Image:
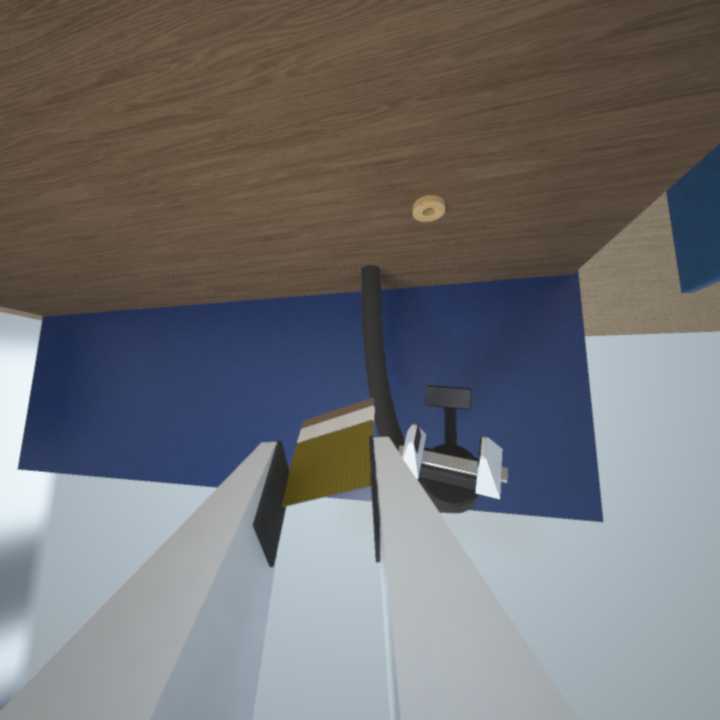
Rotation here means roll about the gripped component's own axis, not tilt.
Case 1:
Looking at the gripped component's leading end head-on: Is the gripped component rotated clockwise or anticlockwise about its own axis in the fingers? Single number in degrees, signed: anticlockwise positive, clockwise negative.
-24
